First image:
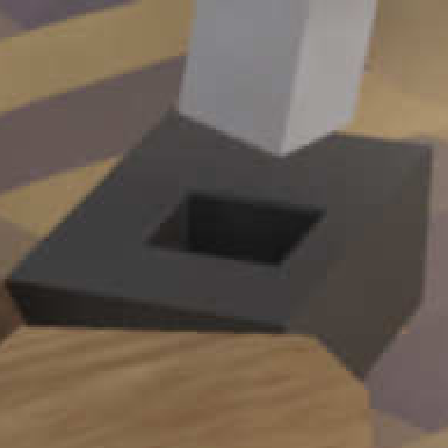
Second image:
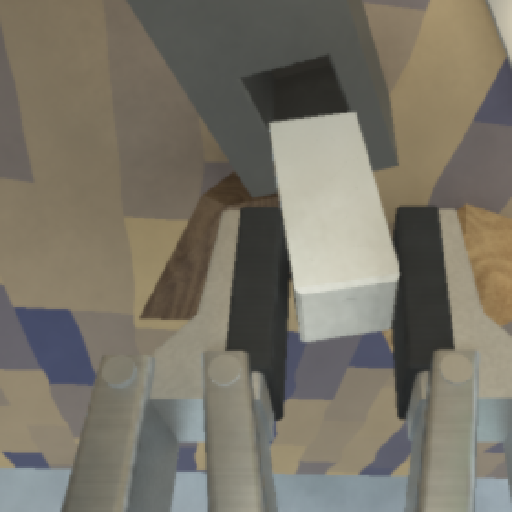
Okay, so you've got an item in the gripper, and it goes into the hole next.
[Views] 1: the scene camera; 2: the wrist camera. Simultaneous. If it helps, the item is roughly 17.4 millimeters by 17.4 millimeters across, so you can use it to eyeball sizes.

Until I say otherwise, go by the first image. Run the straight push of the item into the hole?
Not yet. Swing the item's back end 8 degrees left and 2 degrees away from the camera, pivoting on its tip. Twist it 16 degrees counterclockwise, as seen from its back end. Shift the item 0.0038 m left. Then push it straight in.
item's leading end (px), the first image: (264, 122)
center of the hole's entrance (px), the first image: (232, 226)
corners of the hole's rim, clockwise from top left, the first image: (189, 189), (323, 209), (276, 264), (139, 242)
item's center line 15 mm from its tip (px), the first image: (282, 23)
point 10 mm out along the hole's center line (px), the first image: (234, 160)
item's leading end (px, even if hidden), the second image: (313, 146)
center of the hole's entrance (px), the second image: (298, 102)
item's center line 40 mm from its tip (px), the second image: (346, 305)
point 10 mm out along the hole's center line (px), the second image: (298, 134)
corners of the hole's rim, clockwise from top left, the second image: (240, 80), (328, 57), (352, 123), (273, 142)
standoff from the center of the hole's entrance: 0.0158 m
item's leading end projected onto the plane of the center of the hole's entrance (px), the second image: (312, 95)
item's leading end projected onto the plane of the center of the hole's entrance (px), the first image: (259, 227)
